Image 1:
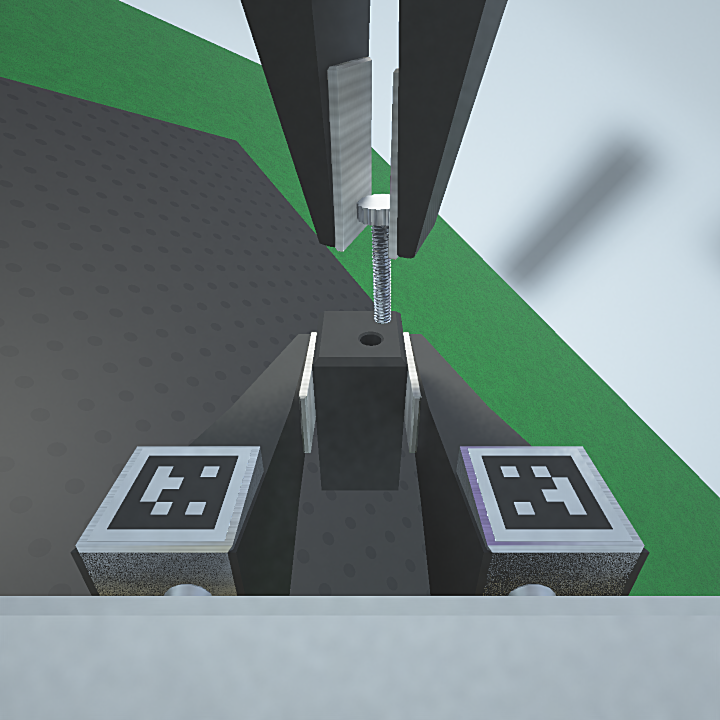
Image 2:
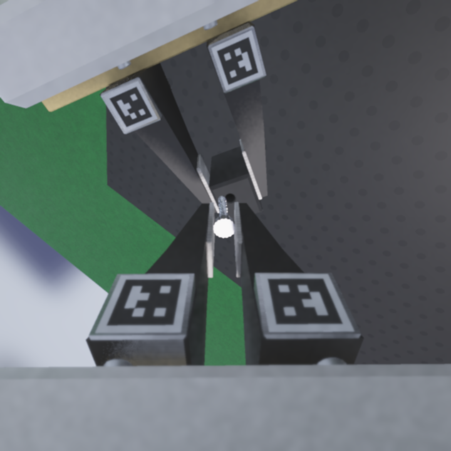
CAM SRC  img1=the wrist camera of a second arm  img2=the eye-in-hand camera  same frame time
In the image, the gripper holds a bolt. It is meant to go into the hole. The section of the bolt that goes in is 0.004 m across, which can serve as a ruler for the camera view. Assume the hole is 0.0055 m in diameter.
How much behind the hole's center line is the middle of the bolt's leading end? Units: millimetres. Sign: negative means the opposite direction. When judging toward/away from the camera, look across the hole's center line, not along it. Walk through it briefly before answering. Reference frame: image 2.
Image 2: tip at (222, 199), hole at (230, 198)
Image 1: tip at (382, 319), hole at (370, 338)
Let g be the gap along the axis, d the offset away from image 2's camera, and s the offset to the right in image 2
s ≈ -4.2 mm
In image 2 it looks 0.3 mm out along the axis: 0.47 g + 0.88 d + 0.03 s = 0.3
In image 1 it looks 4.4 mm out along the axis: 0.83 g + 0.53 d + 0.17 s = 4.4
Solving: g = 8.9 mm, d = -4.3 mm
Final answer: -4.3

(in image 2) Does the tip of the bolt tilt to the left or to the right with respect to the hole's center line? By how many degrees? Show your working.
Tip at (222, 199)
20 mm back along its center line: (223, 219)
If it were straight, that would be at (221, 220)
The difference has a component of 1.8 px to the right
At about 2.2 px/mm, that's 1.8 / 2.2 = 0.8 mm
Its tail end leans asin(0.8 / 20) = 2° that way, so its tip points to the left
Final answer: left, 2°

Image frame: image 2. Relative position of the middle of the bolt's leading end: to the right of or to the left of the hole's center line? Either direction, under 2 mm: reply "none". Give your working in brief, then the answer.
Tip at (222, 199), hole at (230, 198)
Gap along the axis ≈ 8.9 mm
Pushed straight in, it lands at (222, 191)
Its miss has a component of 7.8 px to the left
Scale that way ≈ 1.85 px/mm
Offset = 7.8 / 1.85 = 4.2 mm
Final answer: left
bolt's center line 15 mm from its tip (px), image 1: (381, 260)
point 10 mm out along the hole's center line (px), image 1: (371, 304)
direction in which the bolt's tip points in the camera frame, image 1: [0.04, 0.80, 0.59]
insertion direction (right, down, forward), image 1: [0.00, 0.81, 0.59]
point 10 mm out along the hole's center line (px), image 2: (230, 207)
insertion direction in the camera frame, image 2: [-0.01, -0.55, 0.83]
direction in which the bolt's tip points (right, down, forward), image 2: [-0.05, -0.54, 0.84]
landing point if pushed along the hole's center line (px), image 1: (381, 351)

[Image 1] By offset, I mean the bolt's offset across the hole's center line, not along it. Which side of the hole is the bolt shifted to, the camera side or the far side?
The camera side, 5.4 mm.

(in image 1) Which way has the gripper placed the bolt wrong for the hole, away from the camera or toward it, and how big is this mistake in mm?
Toward the camera, 5.4 mm.
